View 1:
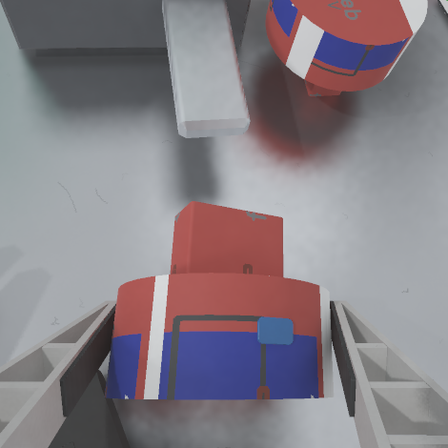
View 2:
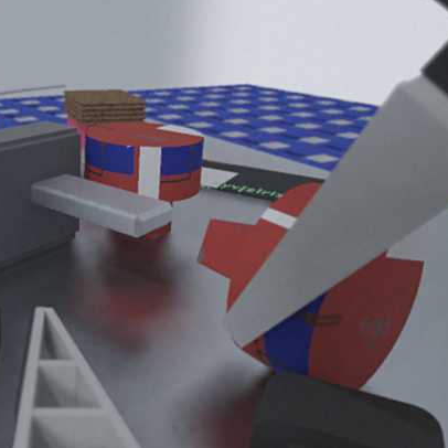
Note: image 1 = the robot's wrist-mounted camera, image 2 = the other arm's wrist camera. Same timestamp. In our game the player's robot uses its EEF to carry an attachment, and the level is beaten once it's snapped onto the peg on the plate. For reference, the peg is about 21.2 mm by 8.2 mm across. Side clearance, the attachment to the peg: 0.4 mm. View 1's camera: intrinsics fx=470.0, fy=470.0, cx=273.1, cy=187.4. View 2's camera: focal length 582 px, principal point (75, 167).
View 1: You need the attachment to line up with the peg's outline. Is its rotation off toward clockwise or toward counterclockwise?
It's off toward clockwise.
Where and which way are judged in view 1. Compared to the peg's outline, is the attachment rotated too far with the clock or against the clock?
with
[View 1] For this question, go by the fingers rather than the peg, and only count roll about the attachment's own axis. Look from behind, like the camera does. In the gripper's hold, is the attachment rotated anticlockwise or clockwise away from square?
It's rotated clockwise by 29 degrees.
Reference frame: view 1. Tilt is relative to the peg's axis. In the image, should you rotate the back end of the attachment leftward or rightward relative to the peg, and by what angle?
Rightward, 11°
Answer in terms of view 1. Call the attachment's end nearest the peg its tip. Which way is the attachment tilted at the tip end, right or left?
Right
